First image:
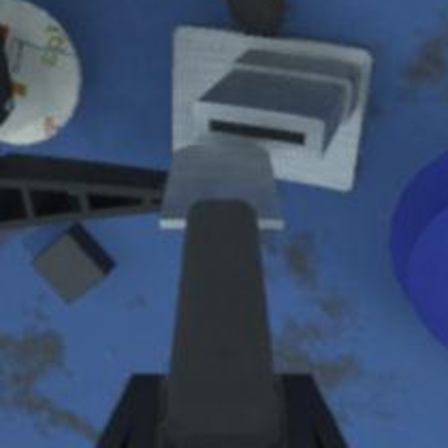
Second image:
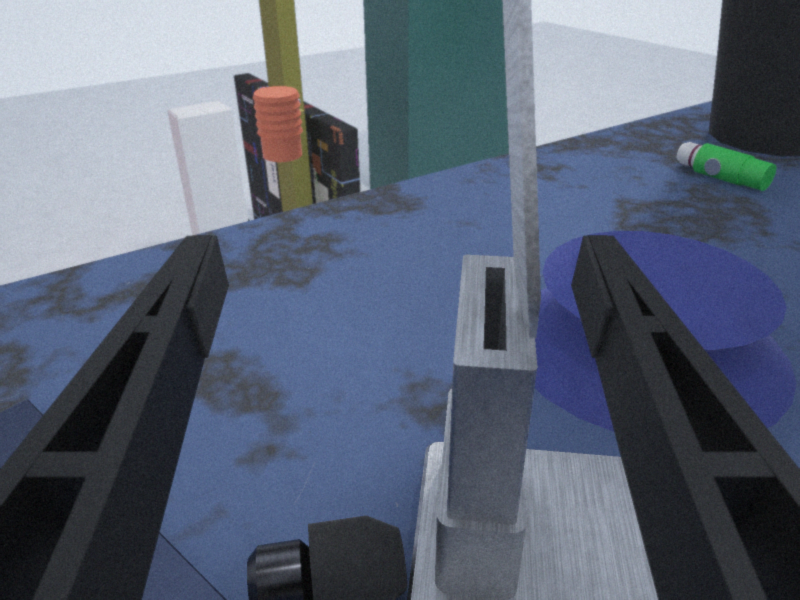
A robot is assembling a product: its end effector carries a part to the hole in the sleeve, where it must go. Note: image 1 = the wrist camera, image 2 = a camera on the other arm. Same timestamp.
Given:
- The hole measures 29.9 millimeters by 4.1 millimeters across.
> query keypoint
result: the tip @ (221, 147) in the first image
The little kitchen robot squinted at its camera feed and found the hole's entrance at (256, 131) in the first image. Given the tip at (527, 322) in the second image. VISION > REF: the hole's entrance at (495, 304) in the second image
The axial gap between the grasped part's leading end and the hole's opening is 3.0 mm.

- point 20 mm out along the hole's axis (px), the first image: (237, 154)
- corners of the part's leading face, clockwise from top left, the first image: (189, 145), (252, 145), (252, 149), (189, 148)
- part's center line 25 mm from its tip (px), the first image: (221, 171)
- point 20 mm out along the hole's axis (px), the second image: (503, 211)
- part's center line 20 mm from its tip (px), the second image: (523, 211)
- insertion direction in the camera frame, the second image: [0.01, 0.84, 0.54]
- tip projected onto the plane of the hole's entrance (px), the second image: (525, 335)
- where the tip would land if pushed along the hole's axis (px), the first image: (224, 143)
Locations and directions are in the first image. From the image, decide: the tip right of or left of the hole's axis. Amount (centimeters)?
1.0 cm left
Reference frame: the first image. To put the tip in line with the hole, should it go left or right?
right
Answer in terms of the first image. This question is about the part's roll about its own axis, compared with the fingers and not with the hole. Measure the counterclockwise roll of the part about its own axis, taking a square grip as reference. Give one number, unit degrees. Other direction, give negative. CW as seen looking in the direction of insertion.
-1
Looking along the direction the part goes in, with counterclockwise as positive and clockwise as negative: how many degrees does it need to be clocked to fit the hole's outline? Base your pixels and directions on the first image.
-3°
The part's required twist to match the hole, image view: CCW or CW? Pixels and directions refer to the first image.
CW
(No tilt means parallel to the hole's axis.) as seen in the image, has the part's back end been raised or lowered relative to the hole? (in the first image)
it's been raised.
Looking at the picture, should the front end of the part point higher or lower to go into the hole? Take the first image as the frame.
higher
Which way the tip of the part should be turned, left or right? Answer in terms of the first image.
It should be turned to the right.
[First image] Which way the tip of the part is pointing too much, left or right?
It points too much to the left.
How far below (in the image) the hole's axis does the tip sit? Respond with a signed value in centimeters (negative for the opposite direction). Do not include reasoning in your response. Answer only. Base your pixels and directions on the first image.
0.5
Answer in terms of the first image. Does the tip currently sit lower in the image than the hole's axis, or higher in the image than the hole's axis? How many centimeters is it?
0.5 cm lower
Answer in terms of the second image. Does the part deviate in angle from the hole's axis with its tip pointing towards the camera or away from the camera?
towards
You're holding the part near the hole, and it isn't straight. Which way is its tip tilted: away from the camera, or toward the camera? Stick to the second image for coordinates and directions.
toward
